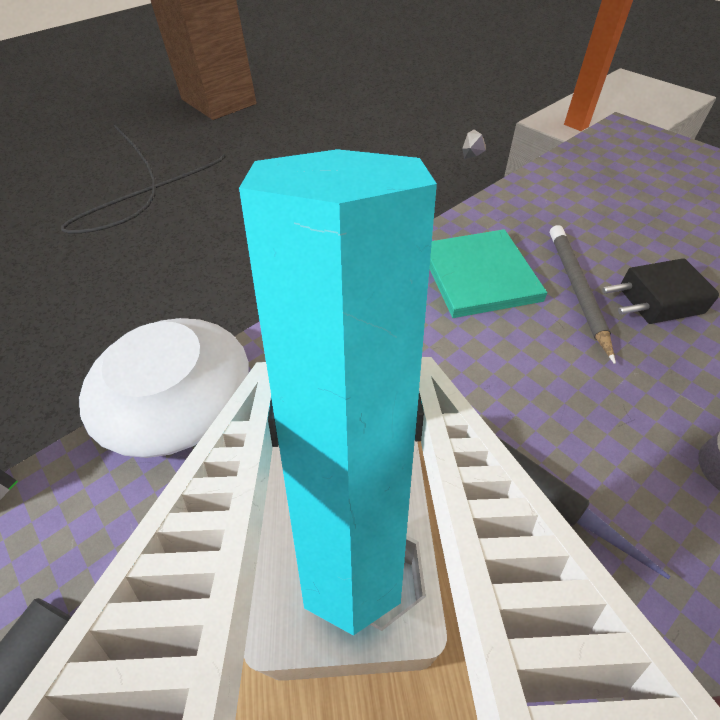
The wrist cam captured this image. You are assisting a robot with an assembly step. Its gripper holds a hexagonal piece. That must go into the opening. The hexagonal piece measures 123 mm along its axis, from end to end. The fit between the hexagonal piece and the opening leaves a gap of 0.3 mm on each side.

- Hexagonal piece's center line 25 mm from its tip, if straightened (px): (347, 556)
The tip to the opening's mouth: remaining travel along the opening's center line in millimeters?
Can't tell exactly from nearly end-on: about 14 to 32 mm. A look from the side would settle it.
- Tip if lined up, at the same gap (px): (376, 558)
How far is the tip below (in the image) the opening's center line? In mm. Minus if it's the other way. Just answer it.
6.1
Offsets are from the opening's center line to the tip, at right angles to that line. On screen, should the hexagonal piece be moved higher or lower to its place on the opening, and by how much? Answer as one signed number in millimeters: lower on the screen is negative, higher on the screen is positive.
+6.1 mm
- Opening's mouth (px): (377, 571)
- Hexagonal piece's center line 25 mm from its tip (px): (350, 531)
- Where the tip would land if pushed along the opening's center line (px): (353, 590)
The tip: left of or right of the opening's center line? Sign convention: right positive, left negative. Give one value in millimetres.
-8.1
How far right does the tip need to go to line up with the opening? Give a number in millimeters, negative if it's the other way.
8.1
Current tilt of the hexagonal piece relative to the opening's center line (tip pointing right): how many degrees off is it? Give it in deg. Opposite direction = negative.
-1
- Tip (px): (351, 578)
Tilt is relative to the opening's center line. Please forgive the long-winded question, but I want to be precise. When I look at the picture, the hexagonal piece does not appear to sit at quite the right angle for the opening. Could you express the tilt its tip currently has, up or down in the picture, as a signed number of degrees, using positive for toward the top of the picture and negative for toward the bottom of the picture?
-16°
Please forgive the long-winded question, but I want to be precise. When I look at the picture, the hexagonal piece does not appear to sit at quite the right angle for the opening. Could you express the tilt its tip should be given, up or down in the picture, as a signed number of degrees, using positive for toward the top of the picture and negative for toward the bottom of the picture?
+16°
